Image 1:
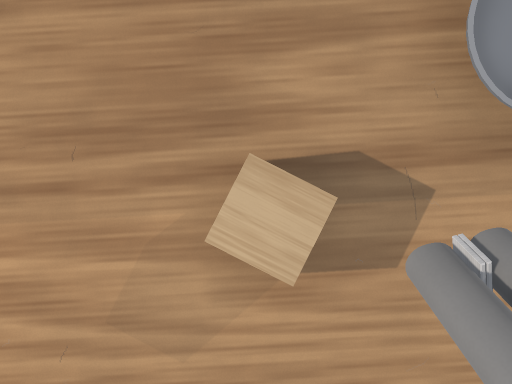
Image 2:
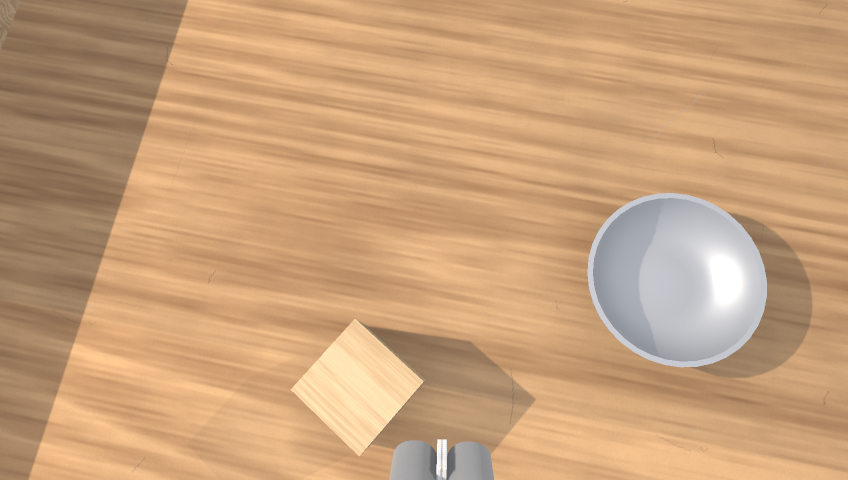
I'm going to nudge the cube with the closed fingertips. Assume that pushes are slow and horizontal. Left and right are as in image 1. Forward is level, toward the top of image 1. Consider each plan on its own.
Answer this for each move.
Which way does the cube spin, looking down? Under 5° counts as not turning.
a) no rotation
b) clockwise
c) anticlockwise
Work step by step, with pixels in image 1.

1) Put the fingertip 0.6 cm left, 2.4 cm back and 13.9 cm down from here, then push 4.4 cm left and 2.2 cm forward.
Center of mass: [269, 218]
Path: [343, 276] to [260, 234]
Looking along the push, its line passes 1.0 cm left of the center of mass.
Pushing on the left turns it clockwise.
Answer: b

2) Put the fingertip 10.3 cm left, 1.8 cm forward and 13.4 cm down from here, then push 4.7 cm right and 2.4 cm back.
Center of mass: [269, 218]
Path: [159, 197] to [249, 243]
Looking along the push, its line passes 1.6 cm right of the center of mass.
Pushing on the right turns it counterclockwise.
Answer: c

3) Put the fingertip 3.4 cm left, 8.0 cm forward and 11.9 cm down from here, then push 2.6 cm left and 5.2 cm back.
Center of mass: [269, 218]
Path: [293, 72] to [240, 175]
Looking along the push, its line passes 2.3 cm right of the center of mass.
Pushing on the right turns it counterclockwise.
Answer: c

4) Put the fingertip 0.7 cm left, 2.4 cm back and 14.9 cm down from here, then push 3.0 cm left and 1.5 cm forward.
Center of mass: [269, 218]
Path: [339, 273] to [284, 246]
Looking along the push, its line passes 1.0 cm left of the center of mass.
Pushing on the left turns it clockwise.
Answer: b

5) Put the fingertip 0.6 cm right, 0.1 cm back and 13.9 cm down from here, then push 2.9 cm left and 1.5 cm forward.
Center of mass: [269, 218]
Path: [366, 233] to [311, 205]
Looking along the push, its line passes 1.6 cm right of the center of mass.
Pushing on the right turns it counterclockwise.
Answer: c

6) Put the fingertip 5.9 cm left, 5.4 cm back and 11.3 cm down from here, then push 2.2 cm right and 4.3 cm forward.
Center of mass: [269, 218]
Path: [243, 347] to [288, 257]
Looking along the push, its line passes 1.6 cm right of the center of mass.
Pushing on the right turns it counterclockwise.
Answer: c
